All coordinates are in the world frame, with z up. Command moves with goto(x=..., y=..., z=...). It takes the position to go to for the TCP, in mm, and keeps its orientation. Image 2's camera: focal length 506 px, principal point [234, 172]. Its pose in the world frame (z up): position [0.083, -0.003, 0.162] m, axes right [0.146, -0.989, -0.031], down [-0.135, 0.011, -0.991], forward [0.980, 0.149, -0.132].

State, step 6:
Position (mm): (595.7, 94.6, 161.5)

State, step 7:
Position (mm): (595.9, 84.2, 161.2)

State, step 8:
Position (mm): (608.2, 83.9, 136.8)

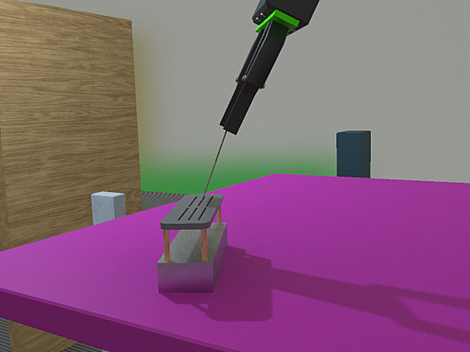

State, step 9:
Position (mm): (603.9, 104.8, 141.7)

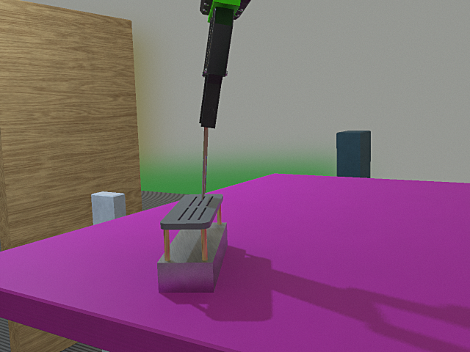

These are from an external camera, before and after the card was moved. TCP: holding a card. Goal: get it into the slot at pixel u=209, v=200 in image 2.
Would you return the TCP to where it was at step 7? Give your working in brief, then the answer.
Now at (603.9, 104.8, 141.7)
Move by (-8.0, -20.6, 19.5)
x: 603.9 - 8.0 = 595.9
y: 104.8 - 20.6 = 84.2
z: 141.7 + 19.5 = 161.2
So: goto(x=595.9, y=84.2, z=161.2)
